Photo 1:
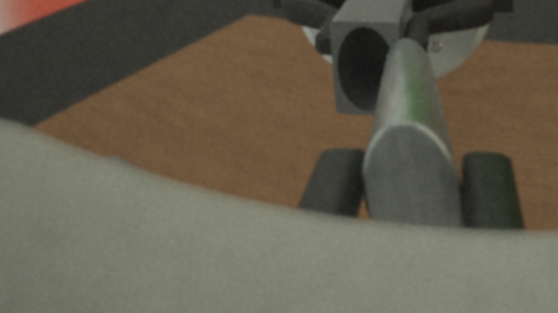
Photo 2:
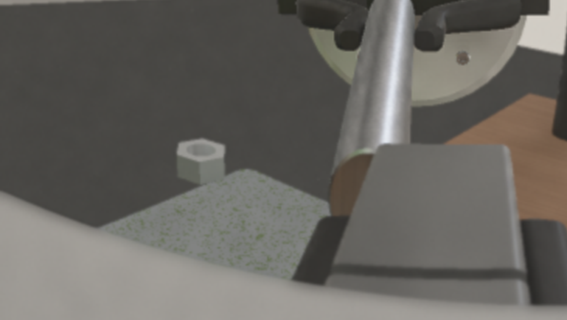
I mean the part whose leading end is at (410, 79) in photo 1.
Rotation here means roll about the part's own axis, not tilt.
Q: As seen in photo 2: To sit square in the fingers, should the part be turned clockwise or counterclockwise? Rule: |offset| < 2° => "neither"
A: counterclockwise
